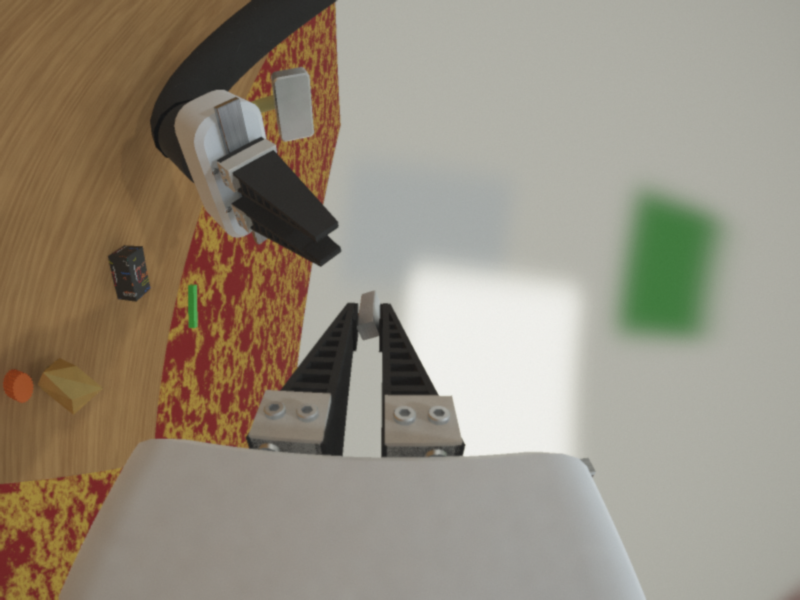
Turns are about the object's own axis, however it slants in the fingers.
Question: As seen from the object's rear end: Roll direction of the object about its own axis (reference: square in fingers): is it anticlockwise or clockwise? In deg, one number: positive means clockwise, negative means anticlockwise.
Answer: -19.9

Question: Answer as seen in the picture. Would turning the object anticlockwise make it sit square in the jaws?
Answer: no
